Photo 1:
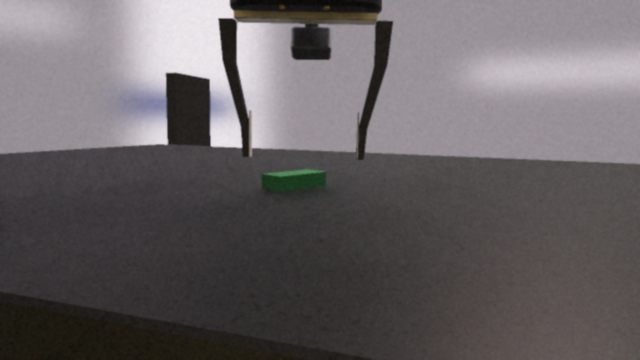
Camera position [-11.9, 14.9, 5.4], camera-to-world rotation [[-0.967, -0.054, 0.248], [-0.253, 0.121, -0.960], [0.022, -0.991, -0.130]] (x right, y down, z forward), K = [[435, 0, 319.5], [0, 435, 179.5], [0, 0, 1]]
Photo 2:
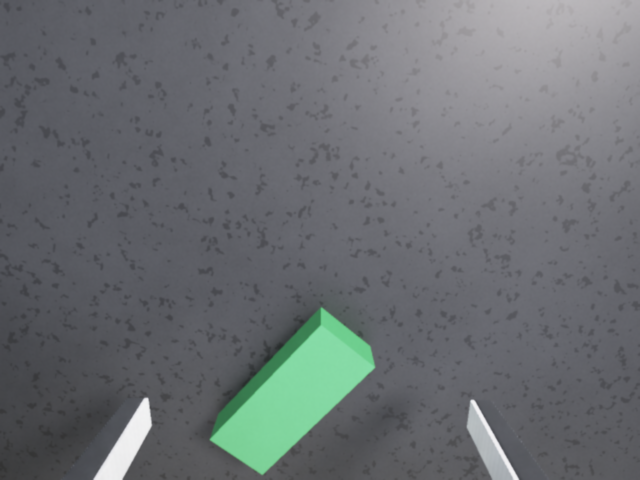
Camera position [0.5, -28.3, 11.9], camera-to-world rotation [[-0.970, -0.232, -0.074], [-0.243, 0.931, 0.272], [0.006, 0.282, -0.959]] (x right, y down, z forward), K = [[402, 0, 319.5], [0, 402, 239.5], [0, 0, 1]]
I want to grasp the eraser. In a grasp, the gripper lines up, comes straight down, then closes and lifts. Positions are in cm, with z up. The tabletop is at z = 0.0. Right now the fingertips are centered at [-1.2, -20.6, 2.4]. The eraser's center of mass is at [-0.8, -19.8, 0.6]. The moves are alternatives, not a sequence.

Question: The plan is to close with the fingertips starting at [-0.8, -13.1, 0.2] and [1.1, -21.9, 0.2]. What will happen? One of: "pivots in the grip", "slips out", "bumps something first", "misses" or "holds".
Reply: slips out

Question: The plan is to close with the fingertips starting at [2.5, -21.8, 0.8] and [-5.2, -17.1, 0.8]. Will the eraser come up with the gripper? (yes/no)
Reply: yes

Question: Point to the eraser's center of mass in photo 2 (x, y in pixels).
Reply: [291, 392]

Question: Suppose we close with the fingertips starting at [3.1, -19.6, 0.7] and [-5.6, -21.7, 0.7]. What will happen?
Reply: It's held firmly, and lifts cleanly.

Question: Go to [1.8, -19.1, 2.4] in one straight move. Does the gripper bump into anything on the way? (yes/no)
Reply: no

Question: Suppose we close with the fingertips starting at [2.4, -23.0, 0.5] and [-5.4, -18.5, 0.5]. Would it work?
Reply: Yes.

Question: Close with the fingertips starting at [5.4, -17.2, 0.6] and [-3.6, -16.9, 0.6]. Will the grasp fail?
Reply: Yes.

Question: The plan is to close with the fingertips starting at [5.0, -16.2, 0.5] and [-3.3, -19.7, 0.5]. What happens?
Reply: It slips out as the fingers close.

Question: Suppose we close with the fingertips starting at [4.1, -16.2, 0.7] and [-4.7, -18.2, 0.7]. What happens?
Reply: It slips out as the fingers close.

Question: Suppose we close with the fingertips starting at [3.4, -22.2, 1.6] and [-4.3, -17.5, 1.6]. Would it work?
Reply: No.

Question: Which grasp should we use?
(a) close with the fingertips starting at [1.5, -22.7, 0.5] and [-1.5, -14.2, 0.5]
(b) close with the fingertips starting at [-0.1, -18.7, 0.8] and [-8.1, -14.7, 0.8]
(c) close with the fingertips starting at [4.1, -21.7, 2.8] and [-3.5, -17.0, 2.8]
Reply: (a)

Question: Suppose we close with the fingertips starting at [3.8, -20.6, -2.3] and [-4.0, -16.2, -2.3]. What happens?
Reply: A finger hits the table on the way in.
